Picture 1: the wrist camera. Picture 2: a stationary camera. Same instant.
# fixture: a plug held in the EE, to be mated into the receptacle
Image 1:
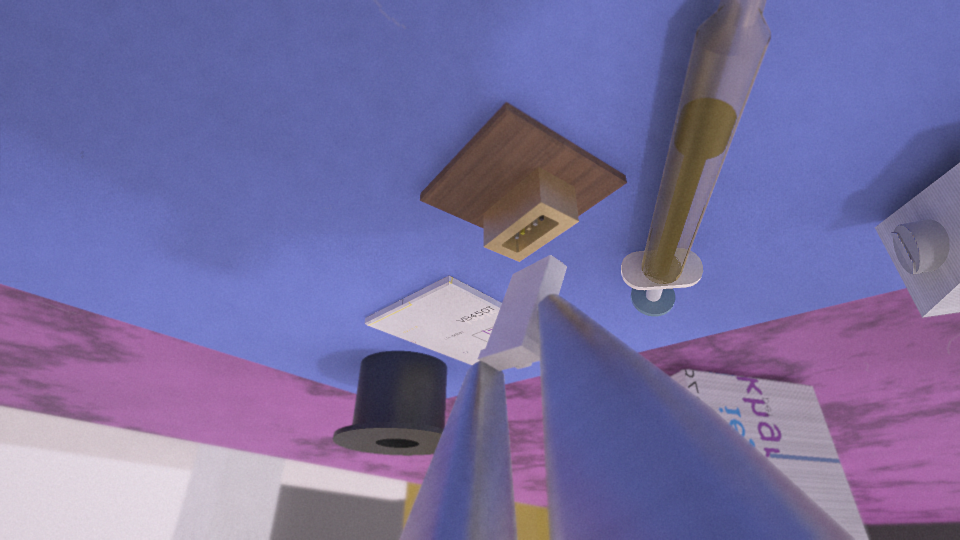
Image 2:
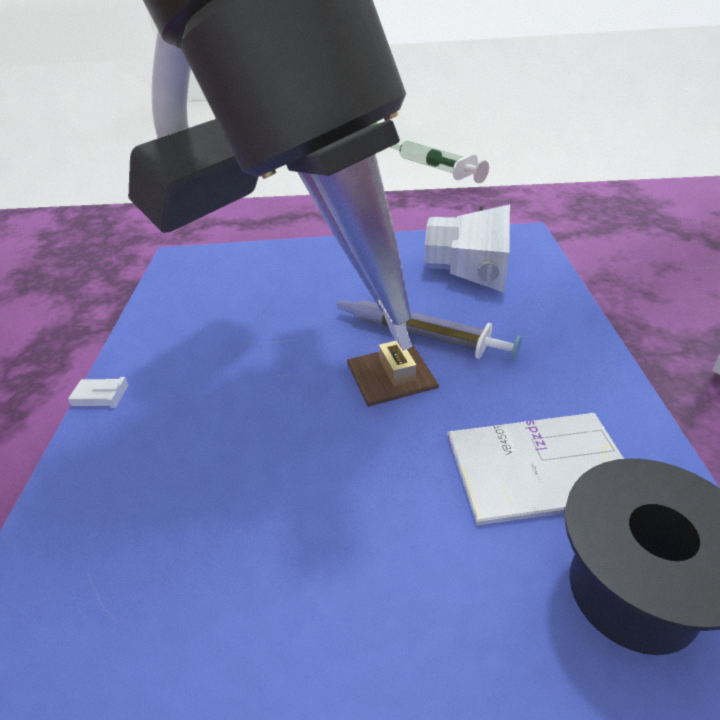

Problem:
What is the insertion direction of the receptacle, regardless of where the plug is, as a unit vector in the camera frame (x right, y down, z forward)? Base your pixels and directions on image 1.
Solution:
[0.01, -0.85, 0.53]
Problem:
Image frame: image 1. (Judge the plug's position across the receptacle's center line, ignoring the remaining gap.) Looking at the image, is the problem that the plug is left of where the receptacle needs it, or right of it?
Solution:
It's right of it.
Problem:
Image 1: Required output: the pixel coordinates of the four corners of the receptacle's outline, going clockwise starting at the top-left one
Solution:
(500, 245), (542, 214), (560, 223), (517, 253)
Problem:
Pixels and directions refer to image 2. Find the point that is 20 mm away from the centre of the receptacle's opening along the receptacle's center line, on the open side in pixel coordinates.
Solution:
(396, 316)
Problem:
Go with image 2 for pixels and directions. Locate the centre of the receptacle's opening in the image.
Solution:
(397, 354)
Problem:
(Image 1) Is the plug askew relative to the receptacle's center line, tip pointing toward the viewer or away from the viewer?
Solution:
Away
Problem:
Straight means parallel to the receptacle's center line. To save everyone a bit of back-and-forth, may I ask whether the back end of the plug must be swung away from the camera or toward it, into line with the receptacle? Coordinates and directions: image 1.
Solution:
Away
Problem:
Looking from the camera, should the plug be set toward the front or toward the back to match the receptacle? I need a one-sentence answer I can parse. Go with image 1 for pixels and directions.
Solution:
It should be set toward the front.
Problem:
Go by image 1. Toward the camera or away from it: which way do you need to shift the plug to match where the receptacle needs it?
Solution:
Toward
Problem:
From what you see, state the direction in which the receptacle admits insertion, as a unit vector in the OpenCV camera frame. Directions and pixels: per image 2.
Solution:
[0.05, 0.78, 0.63]
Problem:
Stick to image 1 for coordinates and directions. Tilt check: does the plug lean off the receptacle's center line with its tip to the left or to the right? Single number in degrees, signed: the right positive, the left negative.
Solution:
19
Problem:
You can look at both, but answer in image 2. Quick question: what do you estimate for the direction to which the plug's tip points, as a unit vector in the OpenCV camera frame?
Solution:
[0.26, 0.57, 0.78]
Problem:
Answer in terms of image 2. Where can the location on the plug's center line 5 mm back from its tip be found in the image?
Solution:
(398, 331)
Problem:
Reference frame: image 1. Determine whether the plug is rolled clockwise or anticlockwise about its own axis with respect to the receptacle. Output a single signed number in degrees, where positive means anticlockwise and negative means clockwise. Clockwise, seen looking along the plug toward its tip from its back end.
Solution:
3
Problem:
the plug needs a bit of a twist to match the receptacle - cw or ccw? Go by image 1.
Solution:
cw
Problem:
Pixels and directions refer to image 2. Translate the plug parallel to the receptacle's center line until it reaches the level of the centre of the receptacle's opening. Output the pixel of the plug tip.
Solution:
(401, 353)
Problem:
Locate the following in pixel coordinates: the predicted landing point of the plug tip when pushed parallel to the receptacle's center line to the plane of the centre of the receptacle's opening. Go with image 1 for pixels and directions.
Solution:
(536, 237)
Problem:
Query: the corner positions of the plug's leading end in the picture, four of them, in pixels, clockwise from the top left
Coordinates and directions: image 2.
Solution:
(390, 331), (399, 326), (412, 346), (403, 351)
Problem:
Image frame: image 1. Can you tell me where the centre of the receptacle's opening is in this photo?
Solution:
(529, 234)
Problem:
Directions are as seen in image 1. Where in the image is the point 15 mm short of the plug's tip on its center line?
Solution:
(517, 333)
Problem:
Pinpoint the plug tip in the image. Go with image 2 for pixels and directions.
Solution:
(401, 338)
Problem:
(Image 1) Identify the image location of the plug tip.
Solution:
(538, 269)
